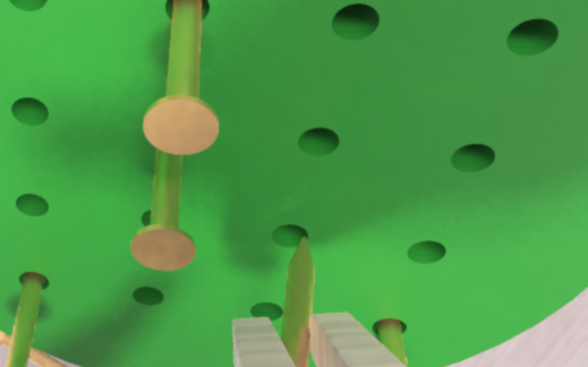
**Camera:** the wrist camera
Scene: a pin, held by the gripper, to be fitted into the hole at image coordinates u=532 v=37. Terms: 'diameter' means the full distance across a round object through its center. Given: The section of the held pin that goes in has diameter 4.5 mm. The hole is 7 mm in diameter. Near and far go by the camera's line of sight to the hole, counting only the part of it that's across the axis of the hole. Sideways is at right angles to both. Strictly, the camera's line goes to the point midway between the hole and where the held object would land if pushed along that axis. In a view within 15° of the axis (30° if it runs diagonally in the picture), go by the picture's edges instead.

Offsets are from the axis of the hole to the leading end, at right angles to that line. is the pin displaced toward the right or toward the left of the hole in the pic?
toward the left
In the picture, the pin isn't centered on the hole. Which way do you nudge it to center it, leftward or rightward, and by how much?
Rightward, 41 mm
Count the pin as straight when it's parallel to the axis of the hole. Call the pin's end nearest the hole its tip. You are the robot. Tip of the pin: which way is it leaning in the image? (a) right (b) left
a
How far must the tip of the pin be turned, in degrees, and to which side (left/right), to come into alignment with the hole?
7 degrees, left
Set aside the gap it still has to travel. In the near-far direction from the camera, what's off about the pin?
It's too far from the camera.
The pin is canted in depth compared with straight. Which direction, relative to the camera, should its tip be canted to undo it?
Toward the camera
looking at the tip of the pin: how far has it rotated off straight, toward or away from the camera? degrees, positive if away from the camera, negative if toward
+4°
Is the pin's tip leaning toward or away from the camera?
It's leaning away from the camera.
